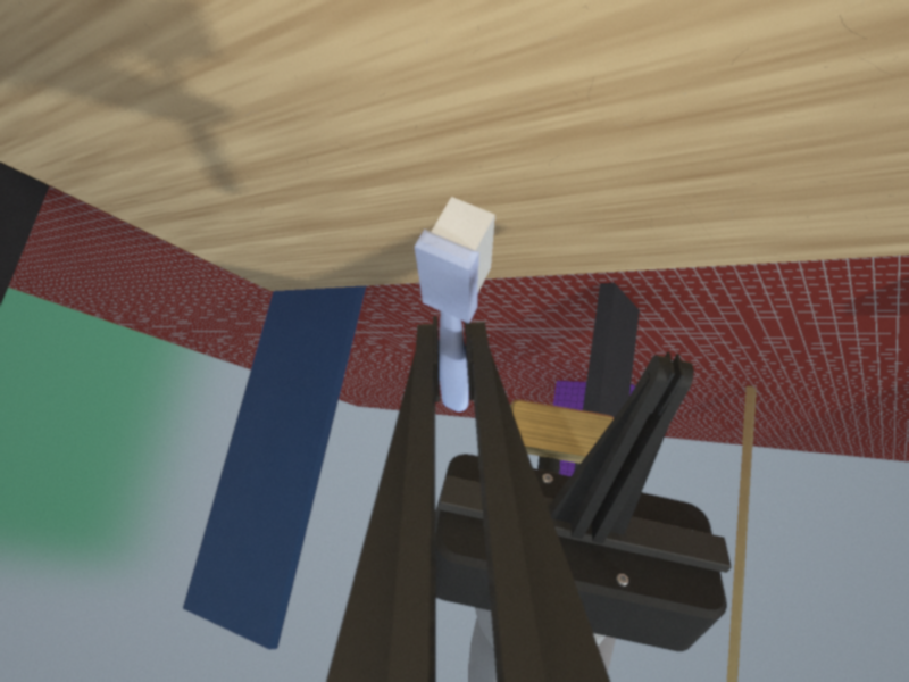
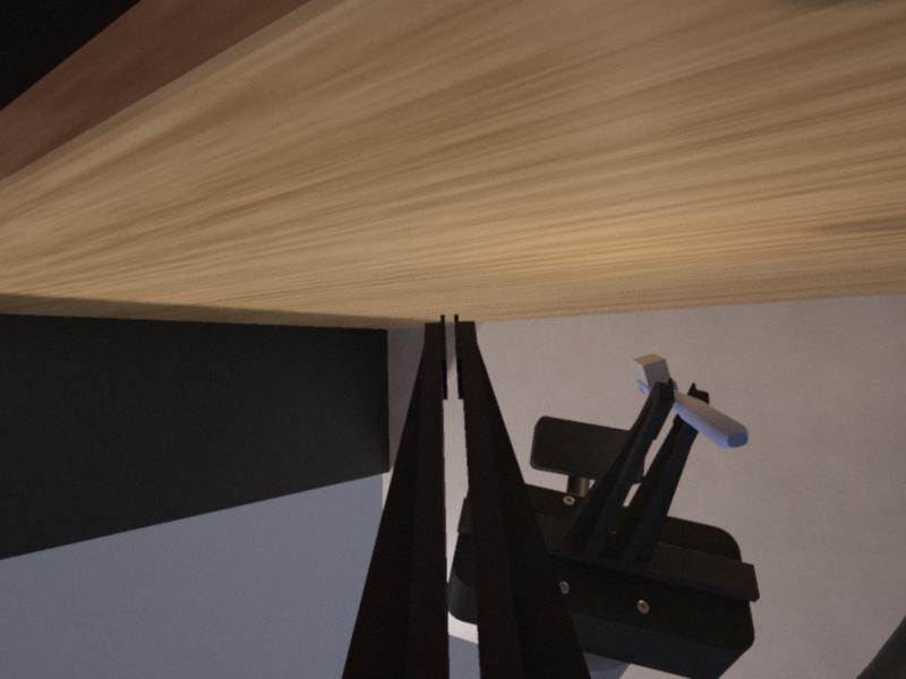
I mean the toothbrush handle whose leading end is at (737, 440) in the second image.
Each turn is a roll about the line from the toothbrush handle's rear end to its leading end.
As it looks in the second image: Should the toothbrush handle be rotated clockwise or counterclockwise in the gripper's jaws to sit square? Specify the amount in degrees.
29 deg clockwise
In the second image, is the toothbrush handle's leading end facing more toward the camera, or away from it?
toward
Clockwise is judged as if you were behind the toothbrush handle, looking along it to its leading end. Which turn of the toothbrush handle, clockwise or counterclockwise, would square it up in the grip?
counterclockwise
